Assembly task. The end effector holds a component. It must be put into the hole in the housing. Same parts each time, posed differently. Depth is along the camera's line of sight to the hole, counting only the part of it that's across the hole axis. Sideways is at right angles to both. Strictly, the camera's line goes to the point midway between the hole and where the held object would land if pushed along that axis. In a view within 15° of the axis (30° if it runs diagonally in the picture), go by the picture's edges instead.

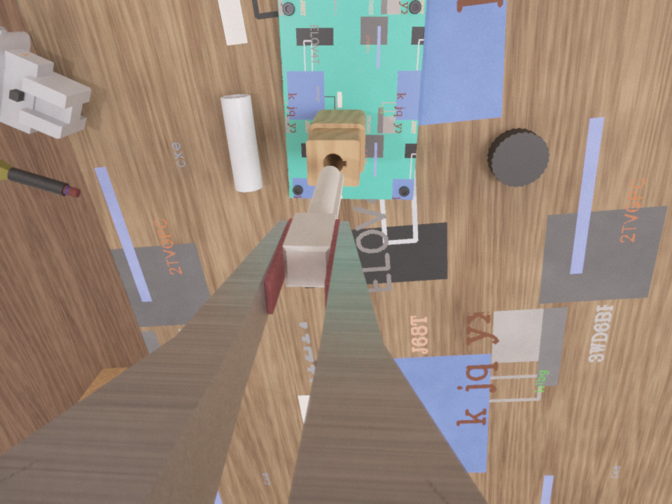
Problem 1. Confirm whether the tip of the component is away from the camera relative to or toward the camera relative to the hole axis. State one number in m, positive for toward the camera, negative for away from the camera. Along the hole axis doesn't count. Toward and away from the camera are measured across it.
0.0000
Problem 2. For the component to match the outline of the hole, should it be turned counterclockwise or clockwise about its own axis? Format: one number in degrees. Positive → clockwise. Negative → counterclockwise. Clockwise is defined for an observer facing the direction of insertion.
0
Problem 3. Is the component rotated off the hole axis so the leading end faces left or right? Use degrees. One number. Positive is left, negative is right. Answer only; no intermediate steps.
0
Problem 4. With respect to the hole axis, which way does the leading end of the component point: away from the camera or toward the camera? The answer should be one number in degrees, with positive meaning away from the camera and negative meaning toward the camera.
0
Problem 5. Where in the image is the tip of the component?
[330, 175]
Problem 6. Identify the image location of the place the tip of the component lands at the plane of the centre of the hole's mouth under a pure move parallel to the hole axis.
[333, 163]

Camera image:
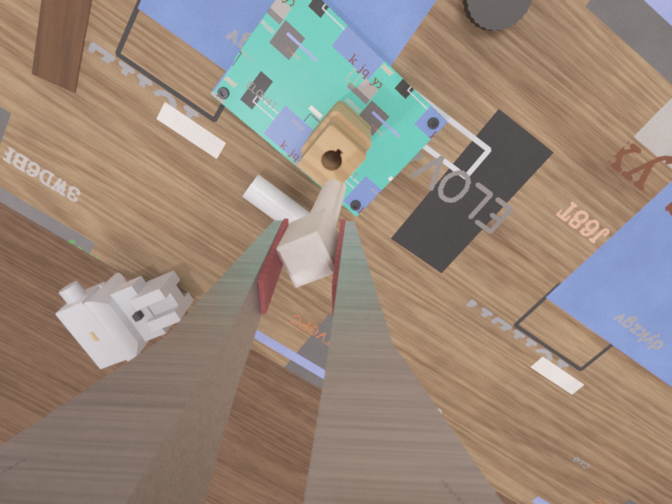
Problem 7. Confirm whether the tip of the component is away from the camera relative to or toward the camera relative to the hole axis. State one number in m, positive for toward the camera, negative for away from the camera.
-0.0077
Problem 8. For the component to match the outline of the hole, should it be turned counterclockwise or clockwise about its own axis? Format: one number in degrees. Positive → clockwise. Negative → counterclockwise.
-25
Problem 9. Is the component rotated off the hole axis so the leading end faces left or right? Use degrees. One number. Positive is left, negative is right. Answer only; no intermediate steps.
-2
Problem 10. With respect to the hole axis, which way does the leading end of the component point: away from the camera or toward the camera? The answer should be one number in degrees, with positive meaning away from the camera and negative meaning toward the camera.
+4
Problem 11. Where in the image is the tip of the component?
[332, 189]
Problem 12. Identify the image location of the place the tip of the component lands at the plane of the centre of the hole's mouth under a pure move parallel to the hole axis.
[335, 180]

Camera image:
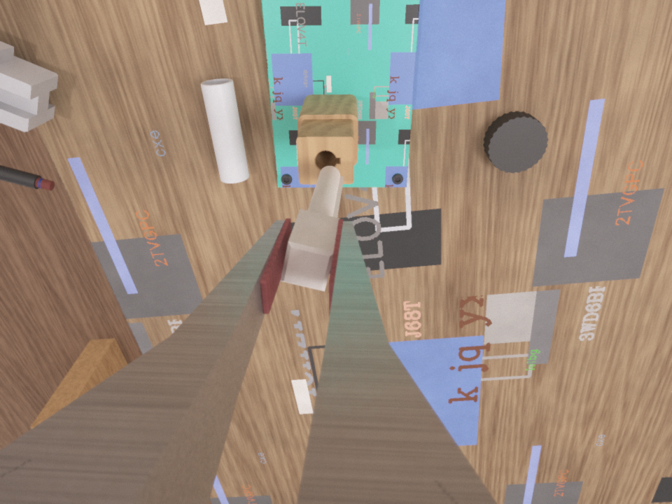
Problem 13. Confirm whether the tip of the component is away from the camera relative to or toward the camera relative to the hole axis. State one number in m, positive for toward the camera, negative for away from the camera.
-0.0035
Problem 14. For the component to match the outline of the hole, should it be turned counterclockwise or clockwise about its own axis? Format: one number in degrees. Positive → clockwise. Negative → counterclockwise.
-14
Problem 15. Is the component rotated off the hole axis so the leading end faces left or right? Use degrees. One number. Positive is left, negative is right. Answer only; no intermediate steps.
-3
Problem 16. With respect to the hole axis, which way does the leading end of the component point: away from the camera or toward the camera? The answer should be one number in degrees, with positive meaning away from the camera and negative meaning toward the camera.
+5
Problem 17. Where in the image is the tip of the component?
[329, 175]
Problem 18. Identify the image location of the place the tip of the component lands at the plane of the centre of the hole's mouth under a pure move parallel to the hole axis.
[330, 169]

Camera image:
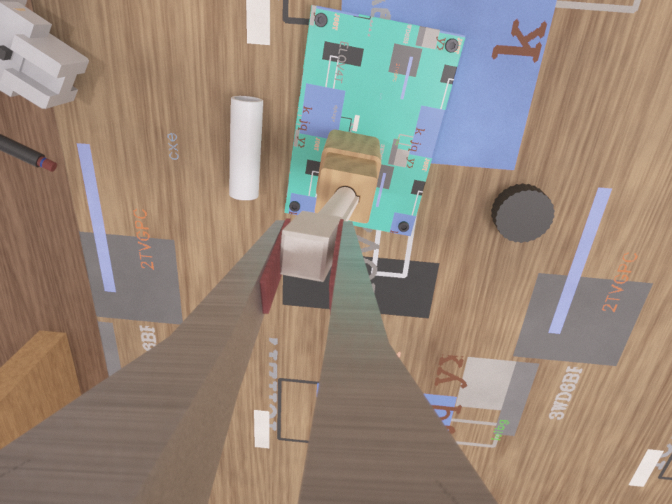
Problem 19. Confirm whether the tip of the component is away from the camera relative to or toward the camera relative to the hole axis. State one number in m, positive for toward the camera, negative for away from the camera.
0.0000
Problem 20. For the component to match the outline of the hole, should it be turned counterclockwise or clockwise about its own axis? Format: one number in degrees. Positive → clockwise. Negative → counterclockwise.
+4
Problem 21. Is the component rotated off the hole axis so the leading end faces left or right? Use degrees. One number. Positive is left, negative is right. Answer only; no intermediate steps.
-6
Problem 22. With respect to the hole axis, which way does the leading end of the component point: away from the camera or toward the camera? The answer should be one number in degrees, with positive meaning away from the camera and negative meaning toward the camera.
+8
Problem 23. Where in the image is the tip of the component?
[345, 197]
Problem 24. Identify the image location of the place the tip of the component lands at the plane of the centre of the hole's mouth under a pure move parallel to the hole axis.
[345, 196]

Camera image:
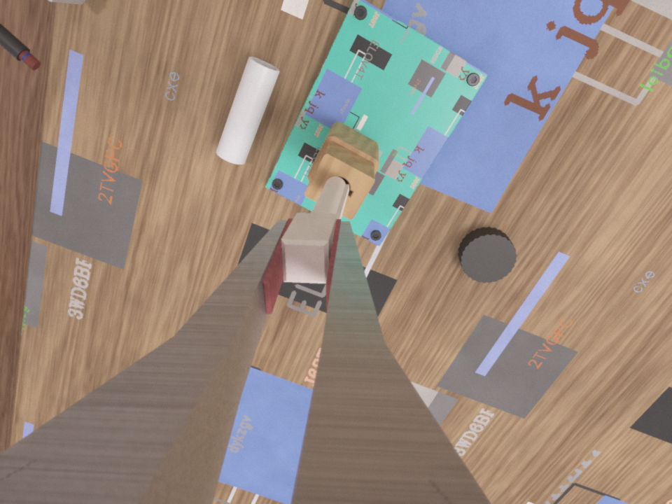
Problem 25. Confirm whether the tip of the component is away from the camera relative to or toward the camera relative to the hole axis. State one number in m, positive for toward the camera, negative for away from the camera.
+0.0006
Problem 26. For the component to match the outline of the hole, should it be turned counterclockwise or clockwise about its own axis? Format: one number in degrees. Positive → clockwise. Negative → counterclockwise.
+28
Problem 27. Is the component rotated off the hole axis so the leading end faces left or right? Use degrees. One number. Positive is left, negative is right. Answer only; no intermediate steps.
-2
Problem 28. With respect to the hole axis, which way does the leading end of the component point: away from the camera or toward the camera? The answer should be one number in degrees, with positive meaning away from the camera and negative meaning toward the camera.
+2
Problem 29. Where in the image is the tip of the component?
[335, 186]
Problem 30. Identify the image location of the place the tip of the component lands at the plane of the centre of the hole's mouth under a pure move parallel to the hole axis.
[335, 185]

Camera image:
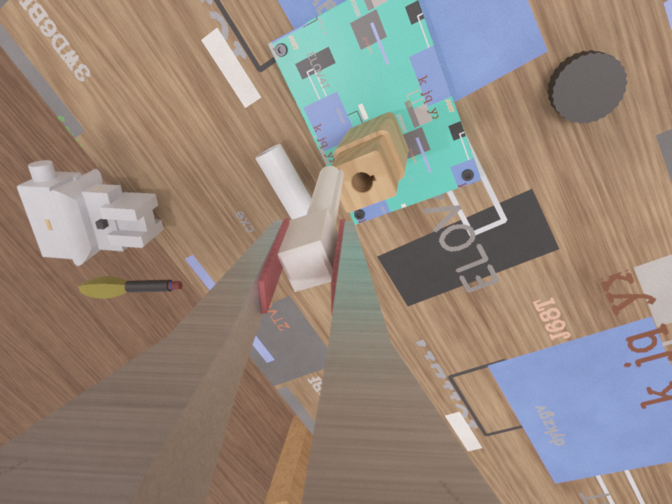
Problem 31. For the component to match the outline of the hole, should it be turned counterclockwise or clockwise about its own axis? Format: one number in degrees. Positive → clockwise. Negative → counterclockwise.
-5
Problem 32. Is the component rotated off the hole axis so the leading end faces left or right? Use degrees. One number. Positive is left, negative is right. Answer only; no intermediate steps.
+5
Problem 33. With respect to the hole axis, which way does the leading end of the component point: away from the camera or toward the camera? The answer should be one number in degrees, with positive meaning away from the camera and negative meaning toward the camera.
+4
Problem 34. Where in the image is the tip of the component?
[330, 175]
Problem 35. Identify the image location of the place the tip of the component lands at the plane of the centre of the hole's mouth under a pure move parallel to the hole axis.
[331, 173]

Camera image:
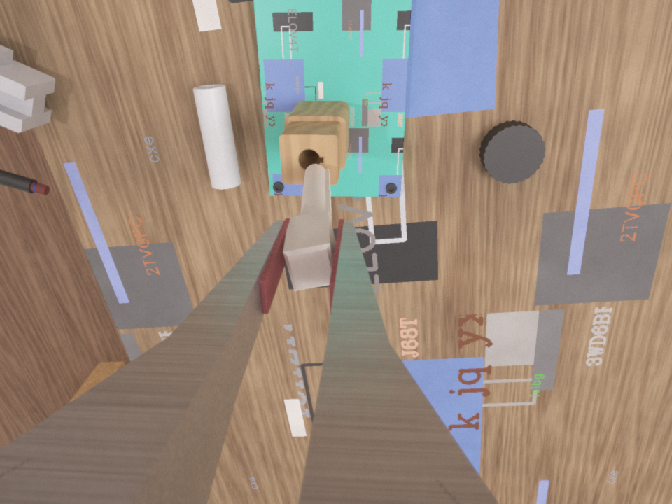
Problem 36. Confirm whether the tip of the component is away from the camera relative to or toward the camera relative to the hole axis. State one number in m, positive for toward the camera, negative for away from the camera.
-0.0037
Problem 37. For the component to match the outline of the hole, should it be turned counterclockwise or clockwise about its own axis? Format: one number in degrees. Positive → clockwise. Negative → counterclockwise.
+10
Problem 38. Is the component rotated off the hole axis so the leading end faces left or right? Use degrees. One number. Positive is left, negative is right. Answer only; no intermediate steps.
+5
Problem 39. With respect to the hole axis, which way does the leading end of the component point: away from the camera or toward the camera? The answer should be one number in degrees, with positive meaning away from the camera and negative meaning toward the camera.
+2
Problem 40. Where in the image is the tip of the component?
[315, 173]
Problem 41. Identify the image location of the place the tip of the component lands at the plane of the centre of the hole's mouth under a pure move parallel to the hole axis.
[316, 172]

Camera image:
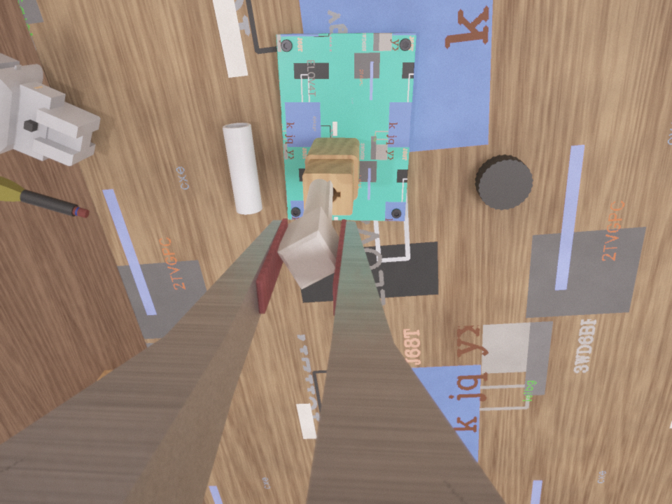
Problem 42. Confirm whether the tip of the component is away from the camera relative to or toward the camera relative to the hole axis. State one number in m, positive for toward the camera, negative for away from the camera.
+0.0111
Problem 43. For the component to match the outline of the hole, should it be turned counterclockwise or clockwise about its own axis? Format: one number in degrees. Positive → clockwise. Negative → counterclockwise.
+29
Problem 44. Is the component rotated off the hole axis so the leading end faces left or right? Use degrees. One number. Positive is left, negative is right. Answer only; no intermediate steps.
+2
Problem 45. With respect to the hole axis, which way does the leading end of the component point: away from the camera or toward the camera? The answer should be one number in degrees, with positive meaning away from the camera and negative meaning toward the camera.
+6
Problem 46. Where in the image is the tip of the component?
[319, 188]
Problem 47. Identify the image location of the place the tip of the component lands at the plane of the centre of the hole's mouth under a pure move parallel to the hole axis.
[325, 170]
